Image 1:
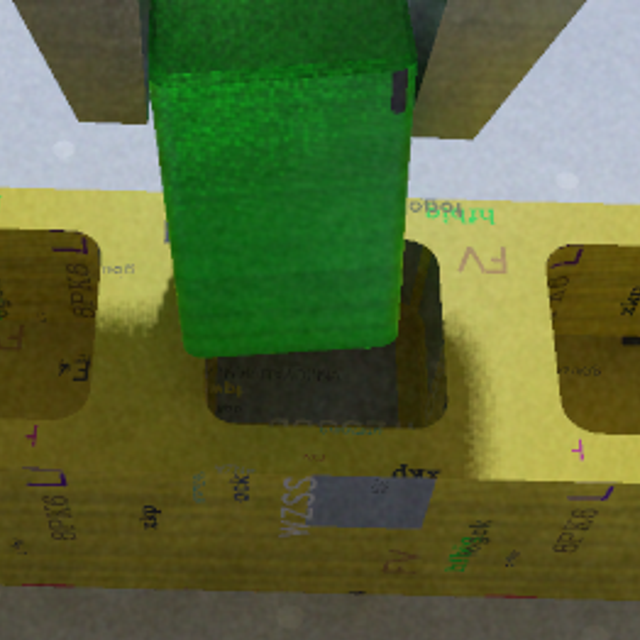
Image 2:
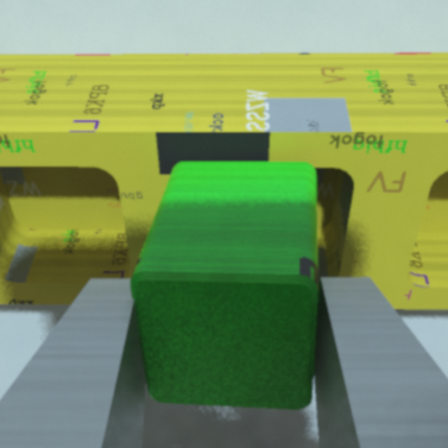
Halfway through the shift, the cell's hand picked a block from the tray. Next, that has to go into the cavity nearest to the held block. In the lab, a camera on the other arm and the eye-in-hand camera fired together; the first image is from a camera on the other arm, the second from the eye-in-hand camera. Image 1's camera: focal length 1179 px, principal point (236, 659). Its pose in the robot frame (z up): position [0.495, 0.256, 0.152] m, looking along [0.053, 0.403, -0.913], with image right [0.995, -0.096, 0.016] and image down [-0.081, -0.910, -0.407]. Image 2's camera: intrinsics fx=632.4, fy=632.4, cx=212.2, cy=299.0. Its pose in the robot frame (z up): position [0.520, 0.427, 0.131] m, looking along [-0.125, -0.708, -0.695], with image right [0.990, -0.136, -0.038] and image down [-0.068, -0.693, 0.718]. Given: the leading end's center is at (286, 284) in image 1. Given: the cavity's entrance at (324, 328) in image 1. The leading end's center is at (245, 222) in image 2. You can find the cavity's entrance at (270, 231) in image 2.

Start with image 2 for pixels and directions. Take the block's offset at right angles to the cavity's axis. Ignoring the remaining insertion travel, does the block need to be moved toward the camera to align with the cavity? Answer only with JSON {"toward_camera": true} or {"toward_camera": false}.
{"toward_camera": false}
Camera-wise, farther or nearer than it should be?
Nearer
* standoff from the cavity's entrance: 3 mm
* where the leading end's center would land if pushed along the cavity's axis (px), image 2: (245, 213)
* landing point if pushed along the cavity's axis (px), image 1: (285, 299)
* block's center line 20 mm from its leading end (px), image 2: (234, 287)
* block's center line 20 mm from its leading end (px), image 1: (281, 134)
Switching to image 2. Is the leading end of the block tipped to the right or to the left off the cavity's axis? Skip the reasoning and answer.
right
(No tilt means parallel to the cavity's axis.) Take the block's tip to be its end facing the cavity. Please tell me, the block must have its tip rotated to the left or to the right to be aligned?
To the left.
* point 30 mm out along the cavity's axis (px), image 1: (350, 125)
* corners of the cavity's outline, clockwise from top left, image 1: (209, 234), (437, 240), (449, 430), (202, 423)
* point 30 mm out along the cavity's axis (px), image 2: (275, 354)
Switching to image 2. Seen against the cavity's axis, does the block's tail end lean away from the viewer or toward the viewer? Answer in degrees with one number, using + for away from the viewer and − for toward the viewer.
-8
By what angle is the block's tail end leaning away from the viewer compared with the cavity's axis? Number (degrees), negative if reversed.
-8
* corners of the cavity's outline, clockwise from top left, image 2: (191, 167), (357, 167), (337, 286), (197, 284)
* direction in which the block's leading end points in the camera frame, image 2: [0.12, -0.61, 0.78]
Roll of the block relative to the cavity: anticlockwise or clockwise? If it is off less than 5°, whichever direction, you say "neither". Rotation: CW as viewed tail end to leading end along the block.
neither
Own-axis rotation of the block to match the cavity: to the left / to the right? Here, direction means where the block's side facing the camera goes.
right
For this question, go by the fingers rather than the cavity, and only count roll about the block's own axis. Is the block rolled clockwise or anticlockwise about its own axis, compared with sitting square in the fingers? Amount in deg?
2° anticlockwise
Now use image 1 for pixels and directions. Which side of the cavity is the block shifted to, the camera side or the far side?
The far side, 4 mm.
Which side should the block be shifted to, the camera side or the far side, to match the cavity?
The camera side, 4 mm.
